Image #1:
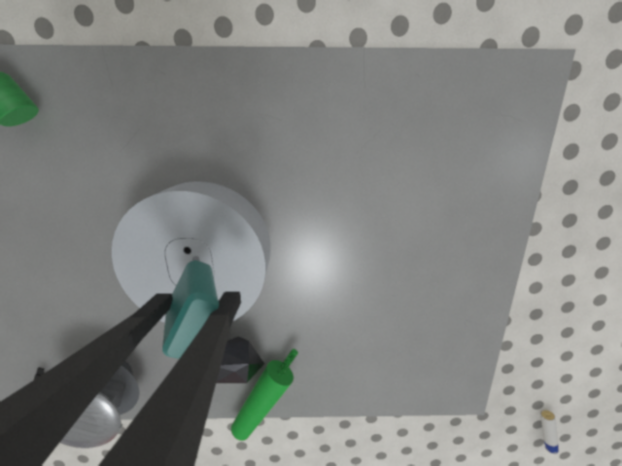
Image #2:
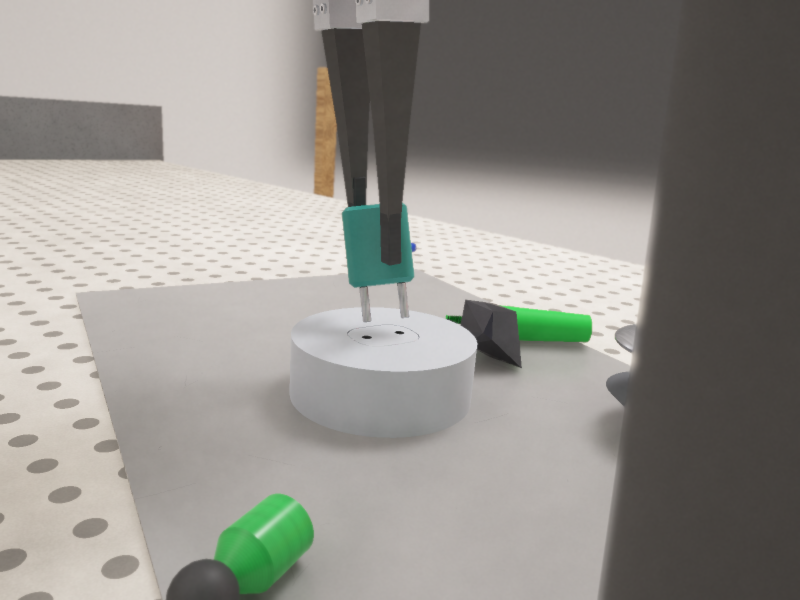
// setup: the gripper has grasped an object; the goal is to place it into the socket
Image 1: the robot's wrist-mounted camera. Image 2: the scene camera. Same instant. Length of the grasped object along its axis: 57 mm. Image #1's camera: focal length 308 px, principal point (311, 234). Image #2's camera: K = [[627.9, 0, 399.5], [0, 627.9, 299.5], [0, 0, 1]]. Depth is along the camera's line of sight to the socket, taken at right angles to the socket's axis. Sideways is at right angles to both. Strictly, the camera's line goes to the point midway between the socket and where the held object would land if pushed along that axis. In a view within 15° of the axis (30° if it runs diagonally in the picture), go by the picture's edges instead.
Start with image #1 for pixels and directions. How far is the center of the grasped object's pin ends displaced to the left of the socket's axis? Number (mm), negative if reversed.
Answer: -2.6
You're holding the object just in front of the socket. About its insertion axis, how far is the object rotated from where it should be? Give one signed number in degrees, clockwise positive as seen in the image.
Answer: +32.4°
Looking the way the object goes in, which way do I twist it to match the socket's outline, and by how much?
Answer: Counterclockwise, 32.4°
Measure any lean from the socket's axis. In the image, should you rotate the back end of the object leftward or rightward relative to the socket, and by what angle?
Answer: Leftward, 15.2°
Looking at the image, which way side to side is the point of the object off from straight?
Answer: Left
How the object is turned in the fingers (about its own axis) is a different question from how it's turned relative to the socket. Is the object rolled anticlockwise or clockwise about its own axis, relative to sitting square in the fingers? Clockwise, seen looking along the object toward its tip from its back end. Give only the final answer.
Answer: Clockwise
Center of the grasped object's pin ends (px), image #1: (189, 273)
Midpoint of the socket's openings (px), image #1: (189, 264)
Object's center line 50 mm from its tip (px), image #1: (190, 319)
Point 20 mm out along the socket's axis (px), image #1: (176, 280)
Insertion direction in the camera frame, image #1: [-0.02, -0.33, 0.94]
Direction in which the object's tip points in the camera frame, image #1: [-0.36, -0.31, 0.88]
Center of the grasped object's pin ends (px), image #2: (386, 320)
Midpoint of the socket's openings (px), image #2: (383, 334)
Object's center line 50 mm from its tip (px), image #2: (375, 220)
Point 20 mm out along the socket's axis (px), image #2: (386, 296)
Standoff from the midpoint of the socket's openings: 7.0 mm
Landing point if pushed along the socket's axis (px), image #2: (385, 333)
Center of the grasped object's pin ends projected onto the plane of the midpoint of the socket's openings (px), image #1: (193, 267)
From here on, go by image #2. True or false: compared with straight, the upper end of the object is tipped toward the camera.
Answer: False
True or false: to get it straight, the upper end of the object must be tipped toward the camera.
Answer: True
